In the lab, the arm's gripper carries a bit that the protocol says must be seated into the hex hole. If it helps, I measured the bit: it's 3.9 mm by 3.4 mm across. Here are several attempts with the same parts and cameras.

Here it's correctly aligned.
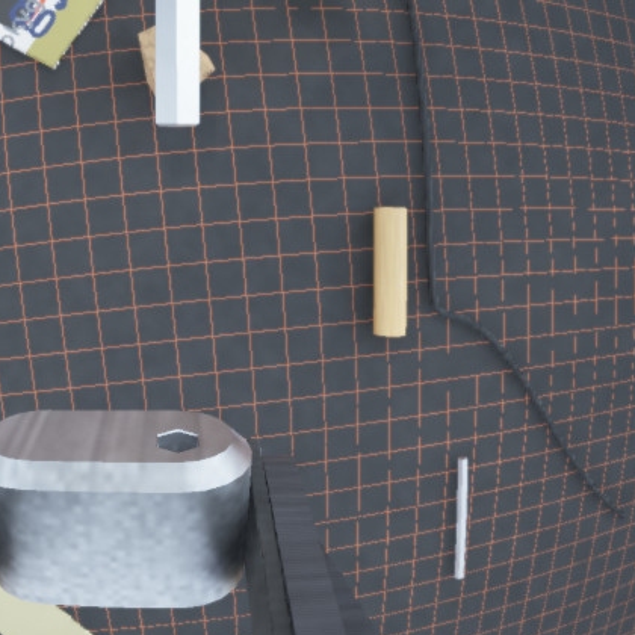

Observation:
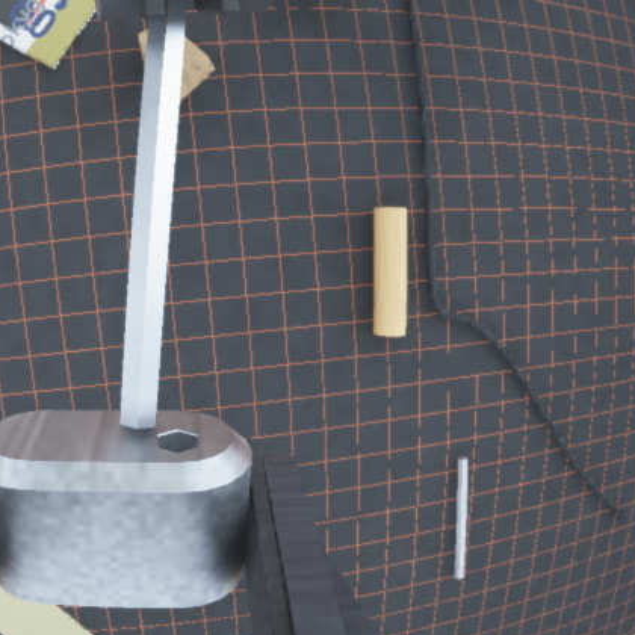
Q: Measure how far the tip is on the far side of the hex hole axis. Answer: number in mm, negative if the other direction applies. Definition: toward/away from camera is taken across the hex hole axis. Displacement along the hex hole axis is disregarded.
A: 2.8
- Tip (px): (137, 423)
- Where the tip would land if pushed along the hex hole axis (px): (138, 427)
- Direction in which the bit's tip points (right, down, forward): [-0.08, 0.97, 0.22]
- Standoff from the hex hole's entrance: 0.4 mm

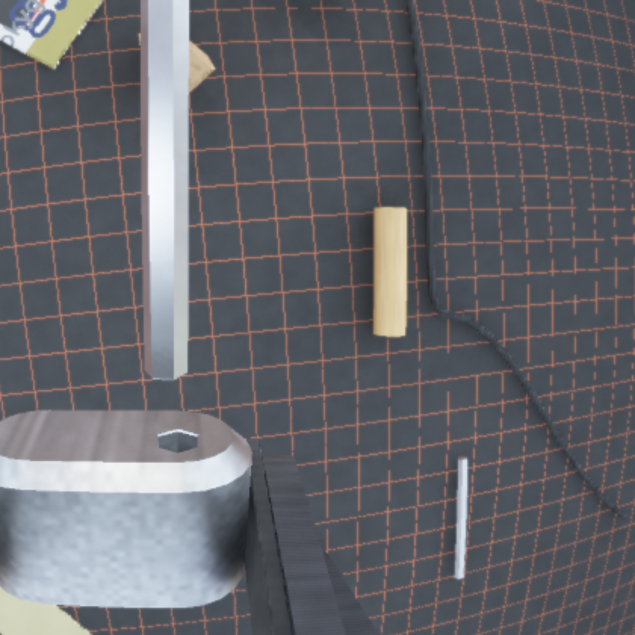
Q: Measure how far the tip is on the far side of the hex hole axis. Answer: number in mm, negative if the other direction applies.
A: 0.1
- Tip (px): (166, 373)
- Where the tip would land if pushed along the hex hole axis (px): (166, 440)
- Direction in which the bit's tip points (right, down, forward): [0.00, 0.93, 0.37]
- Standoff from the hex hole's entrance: 6.8 mm

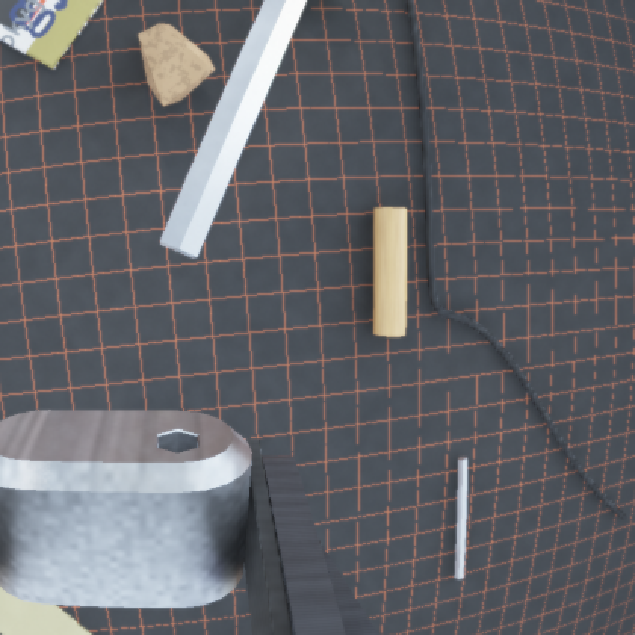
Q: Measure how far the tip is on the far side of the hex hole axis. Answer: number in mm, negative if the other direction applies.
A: 1.2
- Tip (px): (177, 251)
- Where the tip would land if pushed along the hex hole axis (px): (177, 434)
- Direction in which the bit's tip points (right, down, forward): [-0.38, 0.91, 0.16]
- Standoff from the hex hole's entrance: 17.6 mm

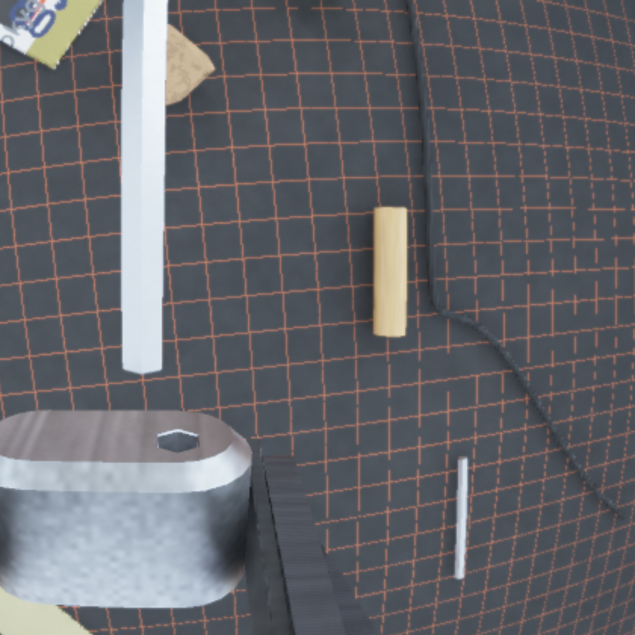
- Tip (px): (142, 367)
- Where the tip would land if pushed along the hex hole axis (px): (144, 441)
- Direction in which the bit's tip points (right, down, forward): [-0.02, 0.93, 0.37]
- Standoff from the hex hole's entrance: 7.5 mm

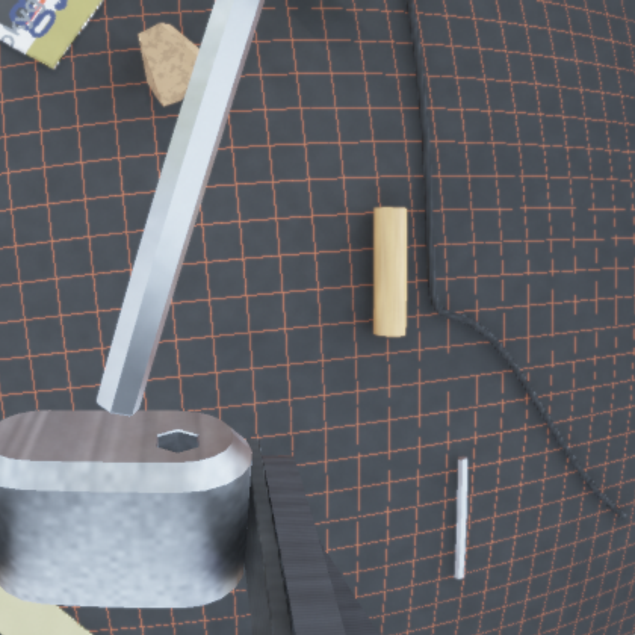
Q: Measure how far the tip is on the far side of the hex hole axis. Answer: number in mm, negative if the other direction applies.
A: -2.5
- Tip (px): (117, 407)
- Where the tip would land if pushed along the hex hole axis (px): (119, 455)
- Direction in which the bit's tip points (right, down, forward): [-0.29, 0.92, 0.28]
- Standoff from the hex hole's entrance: 4.8 mm
